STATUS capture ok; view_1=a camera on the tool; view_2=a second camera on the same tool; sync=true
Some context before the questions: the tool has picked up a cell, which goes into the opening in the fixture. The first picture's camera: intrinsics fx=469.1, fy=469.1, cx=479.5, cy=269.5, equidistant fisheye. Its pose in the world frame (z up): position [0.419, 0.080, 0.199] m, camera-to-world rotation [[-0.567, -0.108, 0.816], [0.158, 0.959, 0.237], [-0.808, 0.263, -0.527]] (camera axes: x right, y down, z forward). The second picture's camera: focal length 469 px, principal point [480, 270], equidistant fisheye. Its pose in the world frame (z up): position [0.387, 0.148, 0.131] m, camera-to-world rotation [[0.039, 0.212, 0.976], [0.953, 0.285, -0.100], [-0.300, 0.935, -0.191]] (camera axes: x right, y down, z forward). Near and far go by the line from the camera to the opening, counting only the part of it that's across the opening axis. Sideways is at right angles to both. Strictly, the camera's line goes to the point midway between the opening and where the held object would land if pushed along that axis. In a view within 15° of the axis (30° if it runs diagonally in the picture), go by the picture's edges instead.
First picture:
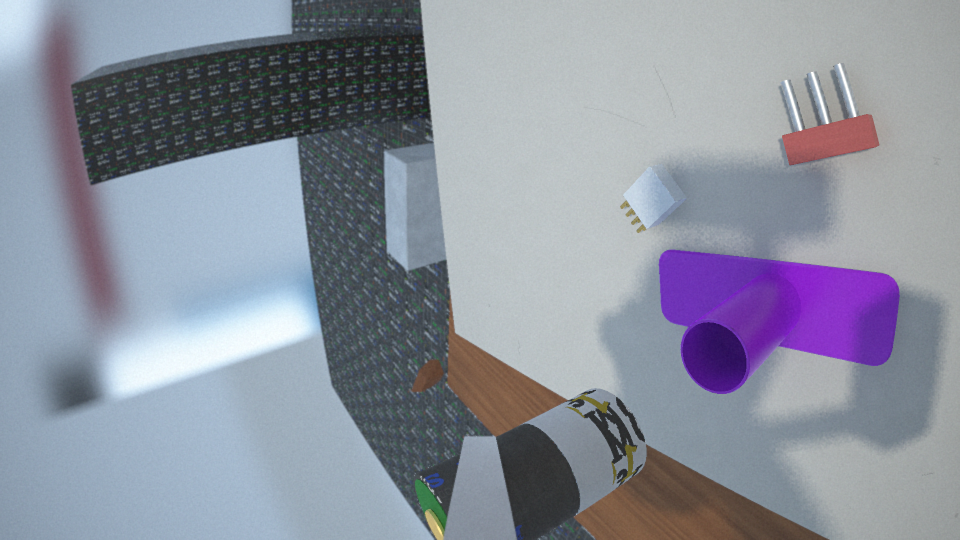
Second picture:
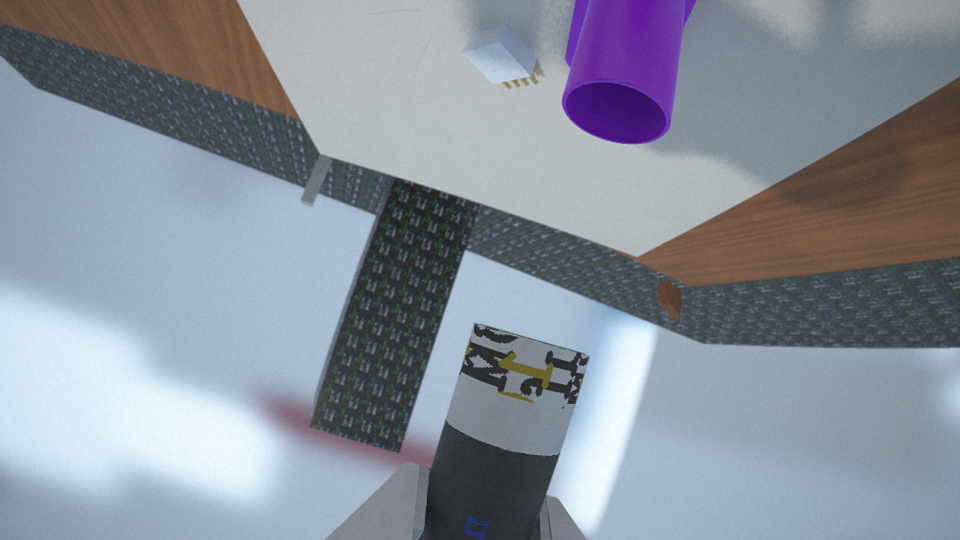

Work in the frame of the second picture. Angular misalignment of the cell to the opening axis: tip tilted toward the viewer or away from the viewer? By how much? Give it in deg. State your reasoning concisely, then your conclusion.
If it were straight, the cell would be seen about 85° from end-on
It's seen about 90° from end-on
Its back end leans 90 - 85 = 5° away from the viewer, so its tip points toward the viewer
Final answer: toward, 5°

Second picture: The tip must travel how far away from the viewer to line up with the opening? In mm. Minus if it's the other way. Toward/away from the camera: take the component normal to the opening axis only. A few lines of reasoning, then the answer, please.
The second picture: tip at [532, 338], opening at [615, 114]
The first picture: tip at [610, 432], opening at [713, 357]
Let g be the gap along the axis, d the offset away from the second picture's camera, and s the offset to the right in the second picture
s ≈ -5.5 mm
In the second picture it looks 48.9 mm out along the axis: 0.83 g + 0.56 d + 0.01 s = 48.9
In the first picture it looks -1.4 mm across the axis (down is positive): -0.68 d + 0.73 s = -1.4
Solving: g = 61.6 mm, d = -3.8 mm
Final answer: 3.8
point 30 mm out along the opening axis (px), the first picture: [668, 395]
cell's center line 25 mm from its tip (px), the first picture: [533, 478]
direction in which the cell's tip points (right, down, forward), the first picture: [0.85, -0.27, 0.45]
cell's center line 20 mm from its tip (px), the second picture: [505, 426]
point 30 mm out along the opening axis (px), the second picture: [591, 217]
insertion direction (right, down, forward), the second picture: [0.30, -0.93, 0.19]
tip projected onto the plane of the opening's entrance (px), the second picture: [596, 101]
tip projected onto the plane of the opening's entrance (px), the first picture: [722, 345]

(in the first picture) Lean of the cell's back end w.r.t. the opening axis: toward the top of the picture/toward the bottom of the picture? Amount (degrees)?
up, 3°

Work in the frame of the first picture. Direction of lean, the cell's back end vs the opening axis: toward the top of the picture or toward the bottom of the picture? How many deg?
up, 3°
